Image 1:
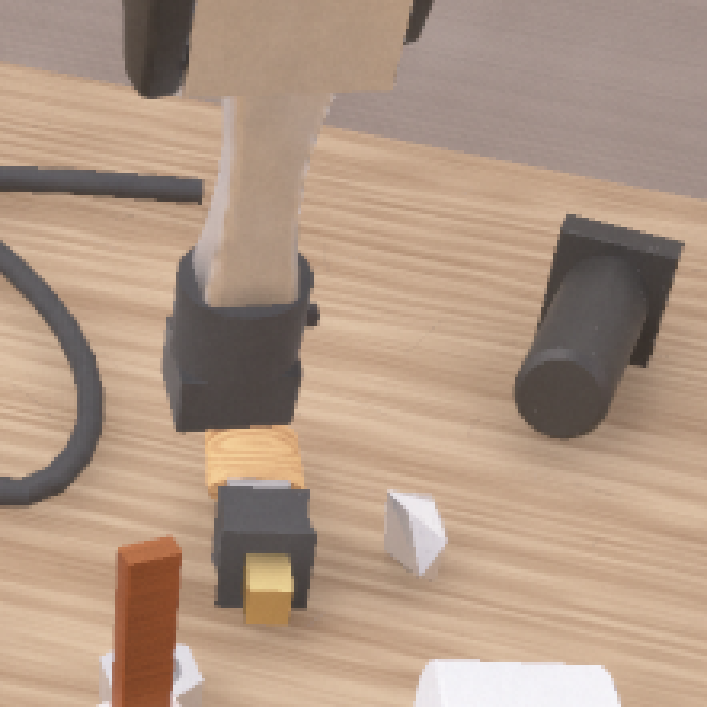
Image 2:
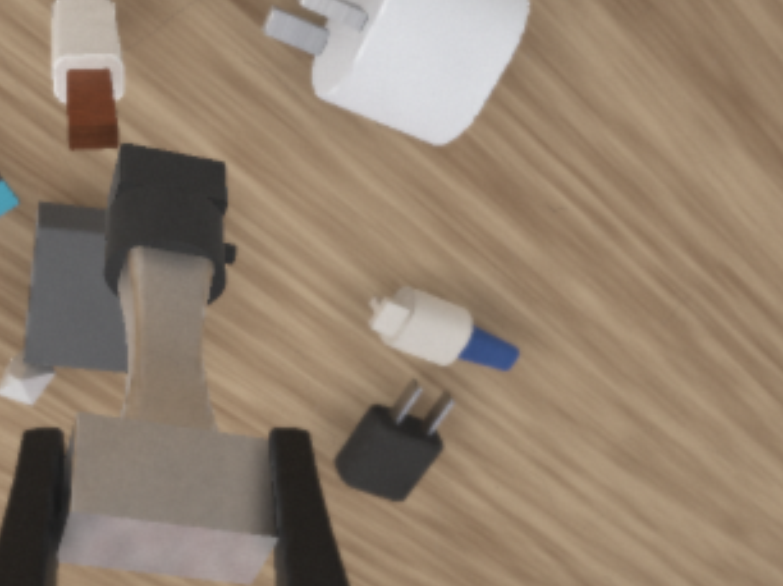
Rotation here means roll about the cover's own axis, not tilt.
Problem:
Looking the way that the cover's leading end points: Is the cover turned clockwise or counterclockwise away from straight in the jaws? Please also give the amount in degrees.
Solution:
13° clockwise

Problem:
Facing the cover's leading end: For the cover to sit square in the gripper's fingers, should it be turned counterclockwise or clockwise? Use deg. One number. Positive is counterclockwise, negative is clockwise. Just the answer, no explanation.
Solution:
-13

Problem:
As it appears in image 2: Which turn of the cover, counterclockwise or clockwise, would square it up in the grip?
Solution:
Counterclockwise
